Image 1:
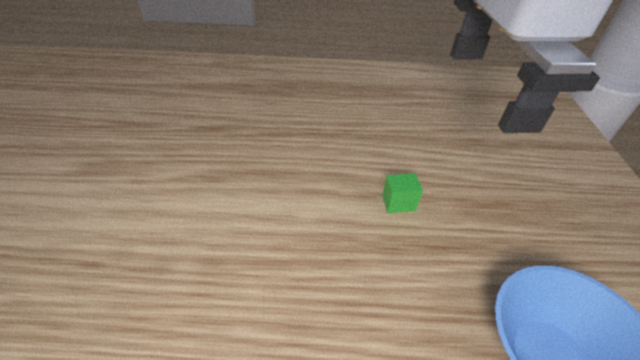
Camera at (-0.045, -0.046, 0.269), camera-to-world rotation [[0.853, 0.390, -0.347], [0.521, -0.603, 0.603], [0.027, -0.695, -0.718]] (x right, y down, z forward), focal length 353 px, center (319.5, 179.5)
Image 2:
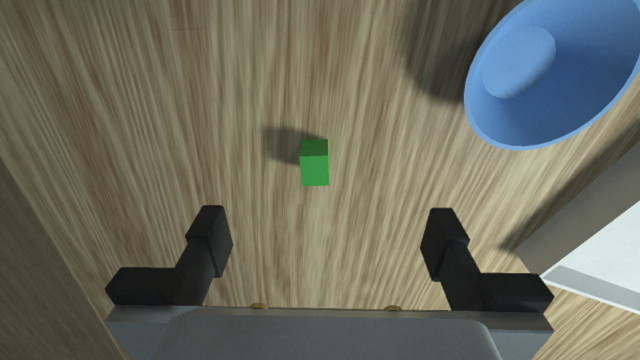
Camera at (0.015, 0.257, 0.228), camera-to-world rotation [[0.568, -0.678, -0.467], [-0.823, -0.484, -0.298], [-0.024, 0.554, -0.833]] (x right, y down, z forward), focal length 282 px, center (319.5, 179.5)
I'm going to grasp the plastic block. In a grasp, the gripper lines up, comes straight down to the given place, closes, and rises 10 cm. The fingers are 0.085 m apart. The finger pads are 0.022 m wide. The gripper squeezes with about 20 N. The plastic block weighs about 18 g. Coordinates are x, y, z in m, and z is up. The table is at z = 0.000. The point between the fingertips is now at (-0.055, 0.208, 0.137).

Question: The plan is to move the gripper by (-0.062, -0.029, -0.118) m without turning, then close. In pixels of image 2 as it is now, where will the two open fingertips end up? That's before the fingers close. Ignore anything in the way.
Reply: (267, 192) and (360, 193)

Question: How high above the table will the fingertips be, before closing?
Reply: 0.019 m

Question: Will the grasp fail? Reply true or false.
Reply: true

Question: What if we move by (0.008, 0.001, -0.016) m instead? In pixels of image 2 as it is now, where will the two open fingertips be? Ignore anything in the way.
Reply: (244, 192) and (426, 193)

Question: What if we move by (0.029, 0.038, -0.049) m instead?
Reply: (212, 90) and (383, 90)

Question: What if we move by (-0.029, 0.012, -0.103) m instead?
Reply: (238, 150) and (347, 151)

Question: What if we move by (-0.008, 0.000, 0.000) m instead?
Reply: (221, 237) and (410, 240)

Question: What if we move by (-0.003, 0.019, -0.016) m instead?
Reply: (199, 190) and (380, 192)

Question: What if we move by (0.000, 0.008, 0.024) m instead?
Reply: (189, 262) and (427, 265)

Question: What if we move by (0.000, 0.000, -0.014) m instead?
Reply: (237, 207) and (416, 208)

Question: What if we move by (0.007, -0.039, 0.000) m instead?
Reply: (312, 253) and (496, 255)
